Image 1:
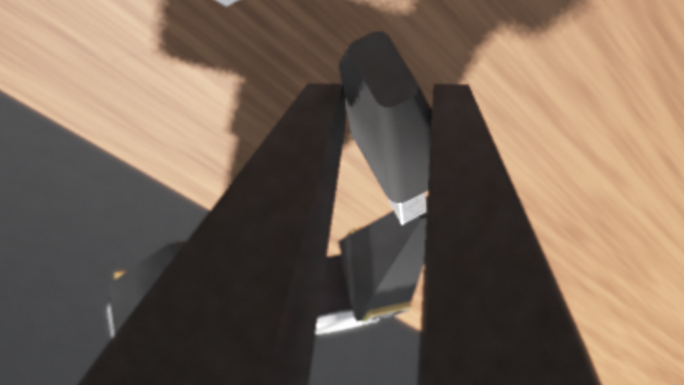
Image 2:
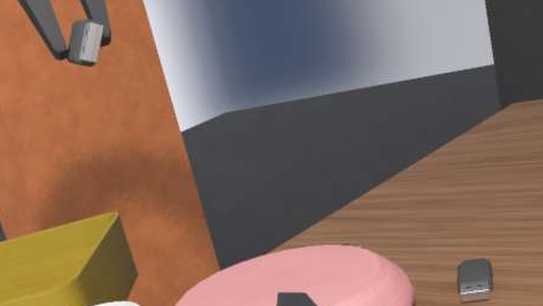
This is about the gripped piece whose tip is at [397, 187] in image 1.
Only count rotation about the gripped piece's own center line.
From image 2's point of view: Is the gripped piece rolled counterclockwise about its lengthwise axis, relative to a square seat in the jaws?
no
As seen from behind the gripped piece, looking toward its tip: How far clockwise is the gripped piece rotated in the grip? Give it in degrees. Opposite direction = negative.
-29
